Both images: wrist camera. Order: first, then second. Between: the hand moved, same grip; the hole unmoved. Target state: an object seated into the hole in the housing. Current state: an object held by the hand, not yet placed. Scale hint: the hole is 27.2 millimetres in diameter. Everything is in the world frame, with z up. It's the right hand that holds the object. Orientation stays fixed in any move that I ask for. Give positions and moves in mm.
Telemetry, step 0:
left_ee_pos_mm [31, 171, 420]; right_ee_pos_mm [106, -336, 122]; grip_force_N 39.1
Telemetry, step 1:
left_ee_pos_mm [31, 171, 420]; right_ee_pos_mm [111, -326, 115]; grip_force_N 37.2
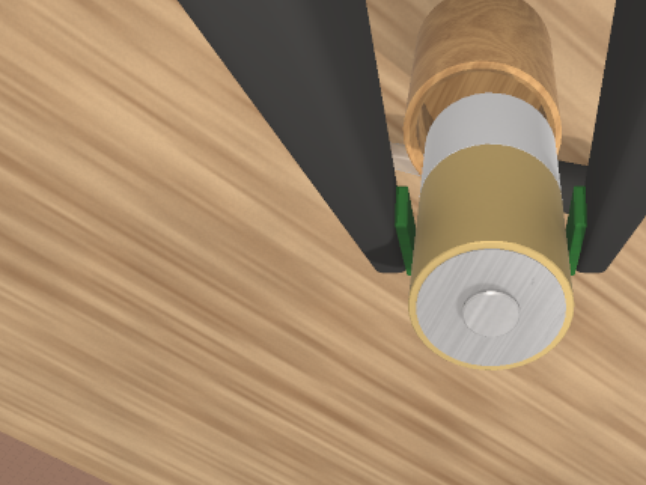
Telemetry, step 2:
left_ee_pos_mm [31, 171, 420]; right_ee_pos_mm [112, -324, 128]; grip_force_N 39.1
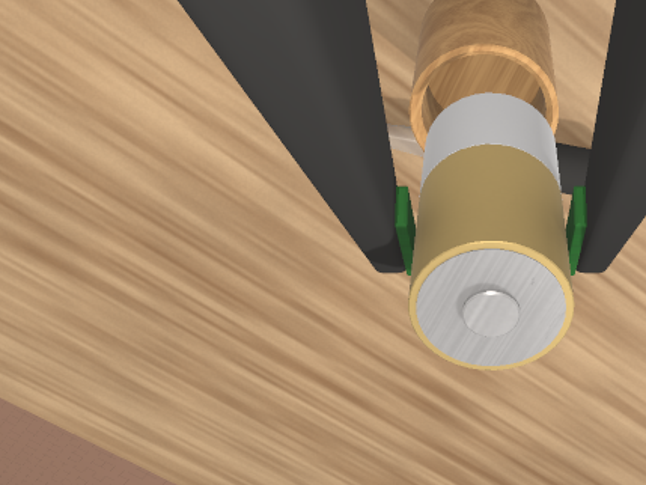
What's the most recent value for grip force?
39.1 N

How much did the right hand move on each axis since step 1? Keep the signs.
[1, 2, 13]

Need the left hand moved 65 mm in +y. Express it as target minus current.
[0, 65, 0]
